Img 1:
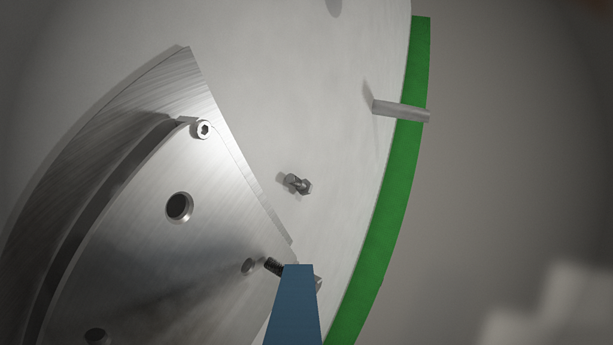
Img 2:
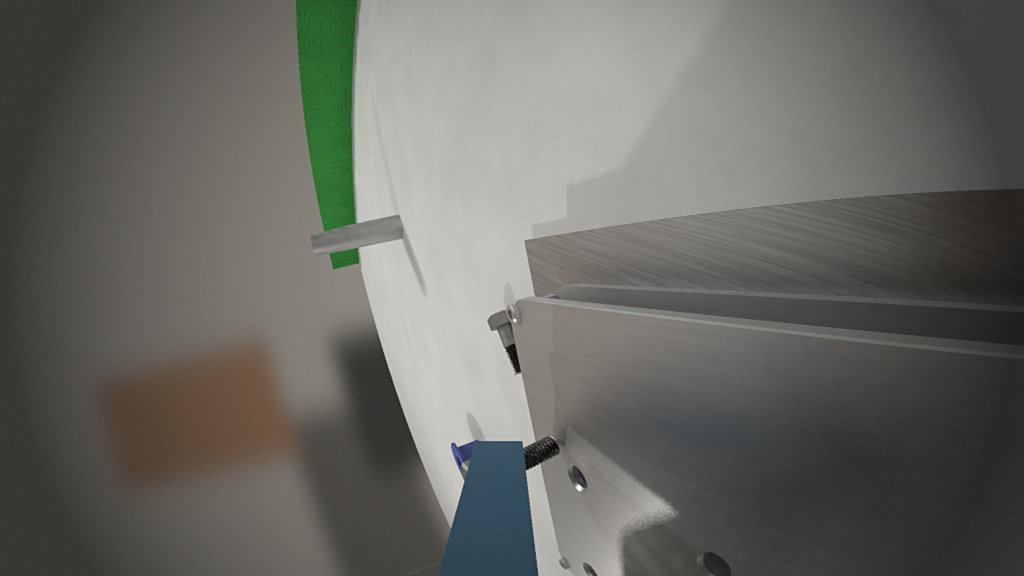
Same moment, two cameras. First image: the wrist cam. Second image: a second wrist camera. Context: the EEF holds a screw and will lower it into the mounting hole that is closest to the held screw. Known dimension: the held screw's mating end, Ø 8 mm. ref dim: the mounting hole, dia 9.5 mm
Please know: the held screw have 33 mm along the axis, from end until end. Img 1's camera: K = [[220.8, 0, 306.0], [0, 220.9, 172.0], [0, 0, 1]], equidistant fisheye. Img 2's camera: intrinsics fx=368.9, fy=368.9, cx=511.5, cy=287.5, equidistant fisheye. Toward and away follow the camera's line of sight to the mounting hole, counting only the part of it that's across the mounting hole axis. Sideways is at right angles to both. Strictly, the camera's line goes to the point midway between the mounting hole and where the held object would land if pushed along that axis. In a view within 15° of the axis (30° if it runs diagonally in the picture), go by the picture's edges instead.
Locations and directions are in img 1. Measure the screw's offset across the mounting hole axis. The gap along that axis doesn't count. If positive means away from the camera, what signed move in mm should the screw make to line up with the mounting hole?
-12.7 mm
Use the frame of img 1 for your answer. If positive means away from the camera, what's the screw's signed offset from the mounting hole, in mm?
+12.7 mm
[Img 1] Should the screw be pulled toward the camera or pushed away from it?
pulled
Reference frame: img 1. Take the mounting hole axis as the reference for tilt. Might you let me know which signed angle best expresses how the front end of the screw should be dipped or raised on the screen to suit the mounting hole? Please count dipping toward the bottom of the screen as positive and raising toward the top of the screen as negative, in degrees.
+4°
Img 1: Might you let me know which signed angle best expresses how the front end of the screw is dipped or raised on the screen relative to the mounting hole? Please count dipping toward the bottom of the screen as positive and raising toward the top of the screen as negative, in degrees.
-4°
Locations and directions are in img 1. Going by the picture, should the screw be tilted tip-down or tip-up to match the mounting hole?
tip-down
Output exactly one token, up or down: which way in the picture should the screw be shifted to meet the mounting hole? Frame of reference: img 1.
down
